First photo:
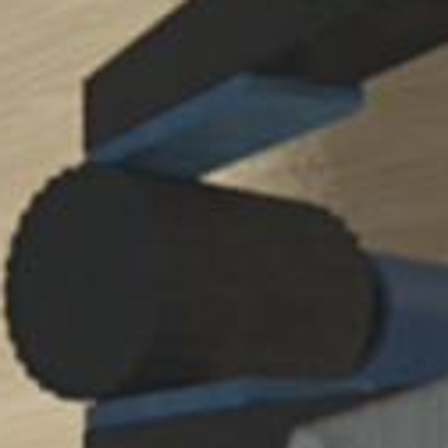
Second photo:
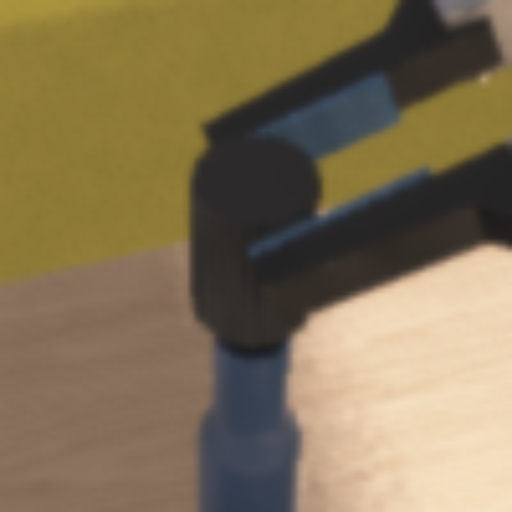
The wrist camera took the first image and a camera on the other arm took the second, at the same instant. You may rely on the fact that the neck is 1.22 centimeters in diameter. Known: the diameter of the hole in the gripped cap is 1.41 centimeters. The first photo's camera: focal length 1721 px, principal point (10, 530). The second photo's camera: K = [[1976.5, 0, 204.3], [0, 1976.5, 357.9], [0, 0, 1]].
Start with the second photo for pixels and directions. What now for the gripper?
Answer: It's lined up and straight, so slide it straight on.
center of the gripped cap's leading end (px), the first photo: (287, 309)
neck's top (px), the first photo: (336, 314)
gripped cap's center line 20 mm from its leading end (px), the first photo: (125, 287)
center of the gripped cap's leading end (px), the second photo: (253, 301)
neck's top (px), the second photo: (252, 331)
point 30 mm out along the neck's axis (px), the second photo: (255, 187)
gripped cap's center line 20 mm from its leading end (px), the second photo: (255, 204)
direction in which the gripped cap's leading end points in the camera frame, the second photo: [0.00, 0.66, 0.75]
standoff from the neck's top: 7 mm
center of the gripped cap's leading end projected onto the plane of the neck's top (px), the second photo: (252, 332)
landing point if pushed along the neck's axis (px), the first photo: (336, 315)

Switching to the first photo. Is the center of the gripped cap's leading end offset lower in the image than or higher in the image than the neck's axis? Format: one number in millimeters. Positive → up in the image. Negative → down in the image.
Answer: 0
